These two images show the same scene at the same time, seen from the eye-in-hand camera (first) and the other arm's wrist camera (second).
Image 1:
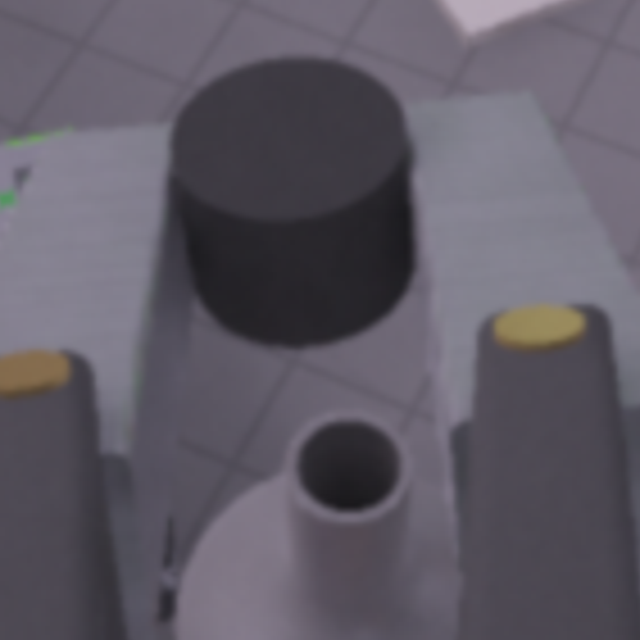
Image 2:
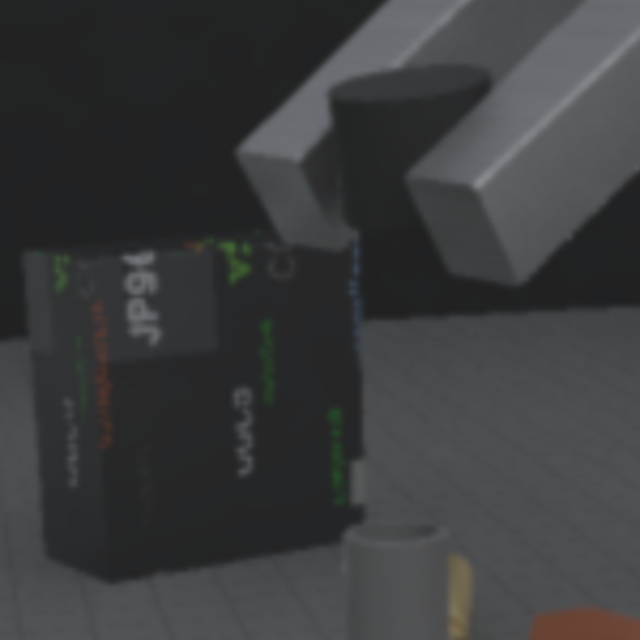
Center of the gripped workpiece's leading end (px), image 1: (304, 266)
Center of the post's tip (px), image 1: (349, 465)
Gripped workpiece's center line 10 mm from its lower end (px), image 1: (291, 165)
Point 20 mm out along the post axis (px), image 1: (352, 341)
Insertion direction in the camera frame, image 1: [-0.02, 0.56, 0.83]
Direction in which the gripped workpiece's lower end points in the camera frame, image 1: [0.06, 0.69, 0.72]
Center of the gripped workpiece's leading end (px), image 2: (422, 212)
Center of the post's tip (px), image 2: (395, 531)
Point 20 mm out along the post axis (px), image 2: (391, 338)
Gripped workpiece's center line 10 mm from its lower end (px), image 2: (411, 111)
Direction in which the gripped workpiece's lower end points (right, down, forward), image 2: [0.12, 0.90, 0.43]
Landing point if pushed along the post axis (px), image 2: (428, 534)
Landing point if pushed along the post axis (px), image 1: (306, 481)
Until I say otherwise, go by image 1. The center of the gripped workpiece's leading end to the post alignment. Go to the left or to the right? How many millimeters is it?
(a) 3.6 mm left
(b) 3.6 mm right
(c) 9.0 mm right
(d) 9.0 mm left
b
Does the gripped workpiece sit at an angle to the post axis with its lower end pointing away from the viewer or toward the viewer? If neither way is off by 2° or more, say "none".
Toward
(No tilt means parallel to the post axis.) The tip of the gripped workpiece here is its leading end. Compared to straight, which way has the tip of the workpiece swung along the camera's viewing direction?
Toward the camera
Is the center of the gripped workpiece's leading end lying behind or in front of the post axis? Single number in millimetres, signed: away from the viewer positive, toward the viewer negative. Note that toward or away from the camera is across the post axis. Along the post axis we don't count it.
-1.5
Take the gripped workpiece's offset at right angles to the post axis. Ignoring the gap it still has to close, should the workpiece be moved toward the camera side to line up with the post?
No
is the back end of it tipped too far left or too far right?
left
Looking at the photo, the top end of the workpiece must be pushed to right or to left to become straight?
right
